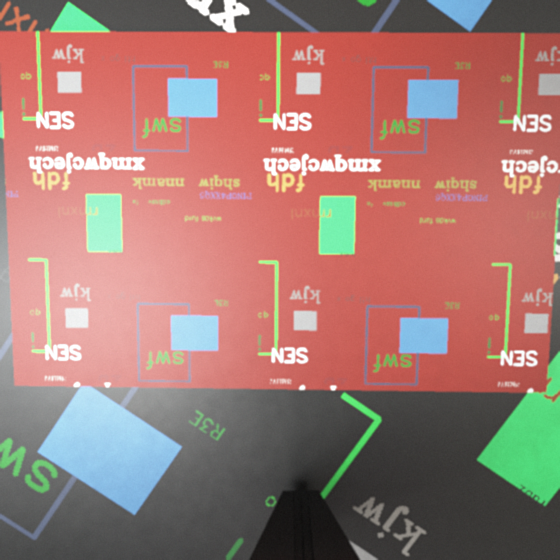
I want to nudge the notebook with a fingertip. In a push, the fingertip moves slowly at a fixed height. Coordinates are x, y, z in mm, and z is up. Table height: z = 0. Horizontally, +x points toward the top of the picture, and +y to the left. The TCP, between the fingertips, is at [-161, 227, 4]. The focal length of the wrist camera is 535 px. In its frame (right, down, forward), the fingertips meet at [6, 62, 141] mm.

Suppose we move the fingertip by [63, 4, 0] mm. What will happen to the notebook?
It slides along with almost no turn.
